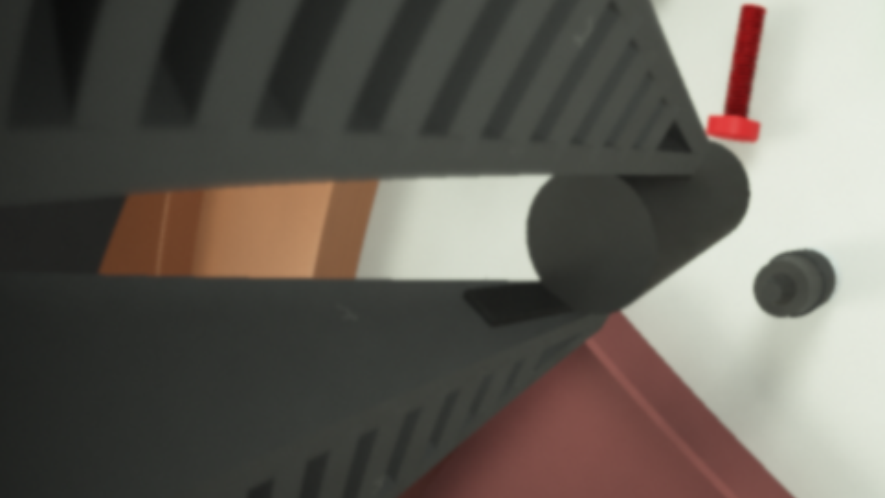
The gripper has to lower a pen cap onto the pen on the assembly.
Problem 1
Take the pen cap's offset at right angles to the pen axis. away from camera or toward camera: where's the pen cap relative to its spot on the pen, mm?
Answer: away from camera, 4.1 mm
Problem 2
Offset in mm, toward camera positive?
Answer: -4.1 mm
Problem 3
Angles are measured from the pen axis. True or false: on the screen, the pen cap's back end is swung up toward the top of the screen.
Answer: False
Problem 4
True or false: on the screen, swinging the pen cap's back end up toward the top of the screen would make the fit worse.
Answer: False
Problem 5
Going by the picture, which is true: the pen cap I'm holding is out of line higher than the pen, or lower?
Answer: higher
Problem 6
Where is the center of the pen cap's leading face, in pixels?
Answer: (701, 191)
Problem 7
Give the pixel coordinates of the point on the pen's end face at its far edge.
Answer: (762, 293)
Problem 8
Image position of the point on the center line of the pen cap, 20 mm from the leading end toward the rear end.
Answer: (658, 210)
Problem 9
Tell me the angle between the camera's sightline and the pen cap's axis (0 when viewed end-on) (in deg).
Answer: 21
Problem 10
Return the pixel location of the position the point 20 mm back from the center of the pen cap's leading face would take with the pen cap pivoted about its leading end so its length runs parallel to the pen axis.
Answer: (657, 185)
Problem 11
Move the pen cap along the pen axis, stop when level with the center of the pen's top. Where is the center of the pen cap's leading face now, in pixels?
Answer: (743, 196)
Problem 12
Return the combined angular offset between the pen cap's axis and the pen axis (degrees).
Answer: 11
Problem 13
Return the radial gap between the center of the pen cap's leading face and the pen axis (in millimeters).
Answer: 21.8
